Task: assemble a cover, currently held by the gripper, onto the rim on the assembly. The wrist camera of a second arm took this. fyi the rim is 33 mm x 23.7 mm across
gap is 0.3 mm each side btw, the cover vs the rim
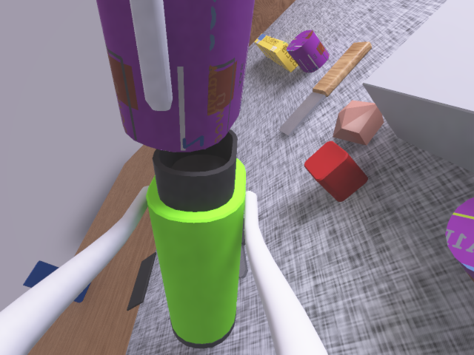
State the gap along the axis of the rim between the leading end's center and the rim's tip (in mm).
9.0

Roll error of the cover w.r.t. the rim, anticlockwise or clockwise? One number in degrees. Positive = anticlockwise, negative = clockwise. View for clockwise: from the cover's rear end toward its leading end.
-14.9

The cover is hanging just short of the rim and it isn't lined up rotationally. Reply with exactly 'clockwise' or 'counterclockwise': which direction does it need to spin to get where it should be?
counterclockwise

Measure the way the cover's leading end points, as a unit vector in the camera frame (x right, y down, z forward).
[-0.12, 0.74, 0.66]

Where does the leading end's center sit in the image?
(186, 114)

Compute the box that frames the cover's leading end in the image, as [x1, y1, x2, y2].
[123, 86, 239, 152]

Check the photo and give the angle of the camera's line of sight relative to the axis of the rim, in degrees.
61.6

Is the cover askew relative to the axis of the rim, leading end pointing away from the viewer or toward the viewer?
Away

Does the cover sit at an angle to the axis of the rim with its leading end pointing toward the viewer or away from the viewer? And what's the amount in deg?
7.8° away

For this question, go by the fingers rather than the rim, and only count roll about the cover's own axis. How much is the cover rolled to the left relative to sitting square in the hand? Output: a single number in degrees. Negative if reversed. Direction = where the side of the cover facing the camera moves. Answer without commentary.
14.7

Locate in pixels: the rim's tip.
(198, 145)

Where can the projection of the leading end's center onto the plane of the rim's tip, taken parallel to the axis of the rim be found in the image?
(188, 141)

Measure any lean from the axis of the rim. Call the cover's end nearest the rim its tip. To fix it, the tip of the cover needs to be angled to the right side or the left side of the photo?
It needs to be angled to the right side.

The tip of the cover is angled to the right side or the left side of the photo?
It is angled to the left side.

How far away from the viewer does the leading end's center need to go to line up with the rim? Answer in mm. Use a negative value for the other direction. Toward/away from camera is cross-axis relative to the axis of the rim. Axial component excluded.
-2.8

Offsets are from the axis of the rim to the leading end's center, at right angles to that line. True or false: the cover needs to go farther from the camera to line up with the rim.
False

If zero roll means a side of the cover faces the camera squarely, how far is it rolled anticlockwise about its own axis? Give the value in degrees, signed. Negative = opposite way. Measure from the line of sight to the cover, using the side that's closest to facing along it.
-26.4
